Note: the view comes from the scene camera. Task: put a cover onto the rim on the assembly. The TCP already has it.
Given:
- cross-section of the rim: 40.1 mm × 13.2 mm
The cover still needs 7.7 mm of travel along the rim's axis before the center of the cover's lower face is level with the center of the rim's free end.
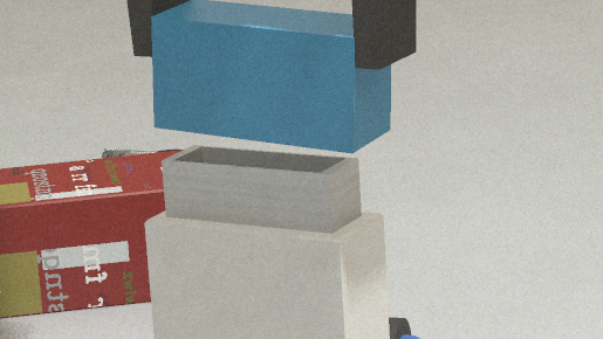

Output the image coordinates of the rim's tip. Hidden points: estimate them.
(258, 159)

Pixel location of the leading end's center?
(271, 129)

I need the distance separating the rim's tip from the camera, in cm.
45.4 cm

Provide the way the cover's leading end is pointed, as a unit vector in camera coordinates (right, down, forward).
[0.02, 0.95, 0.31]

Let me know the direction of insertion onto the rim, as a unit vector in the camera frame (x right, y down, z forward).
[0.07, 0.96, 0.28]

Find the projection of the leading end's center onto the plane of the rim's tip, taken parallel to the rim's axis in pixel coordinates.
(273, 165)

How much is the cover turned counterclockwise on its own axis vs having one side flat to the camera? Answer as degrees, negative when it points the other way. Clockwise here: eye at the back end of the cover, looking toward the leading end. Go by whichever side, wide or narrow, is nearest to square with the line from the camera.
-26

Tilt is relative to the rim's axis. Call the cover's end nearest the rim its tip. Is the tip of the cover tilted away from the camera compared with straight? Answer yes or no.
yes

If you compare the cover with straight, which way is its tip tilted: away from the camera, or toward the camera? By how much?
Away from the camera, 2 degrees

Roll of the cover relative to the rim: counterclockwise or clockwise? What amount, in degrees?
counterclockwise, 3°

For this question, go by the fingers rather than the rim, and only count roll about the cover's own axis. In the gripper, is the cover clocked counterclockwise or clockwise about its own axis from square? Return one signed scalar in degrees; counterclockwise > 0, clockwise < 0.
+3

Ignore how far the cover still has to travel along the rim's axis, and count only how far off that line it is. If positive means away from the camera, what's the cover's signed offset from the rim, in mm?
-6 mm

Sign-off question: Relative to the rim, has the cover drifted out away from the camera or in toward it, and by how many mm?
In toward the camera, 6 mm

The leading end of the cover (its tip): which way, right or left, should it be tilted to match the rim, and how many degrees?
Right, 3°

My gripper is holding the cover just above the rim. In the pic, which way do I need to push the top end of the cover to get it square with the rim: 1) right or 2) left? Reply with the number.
2

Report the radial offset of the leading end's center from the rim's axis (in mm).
7 mm
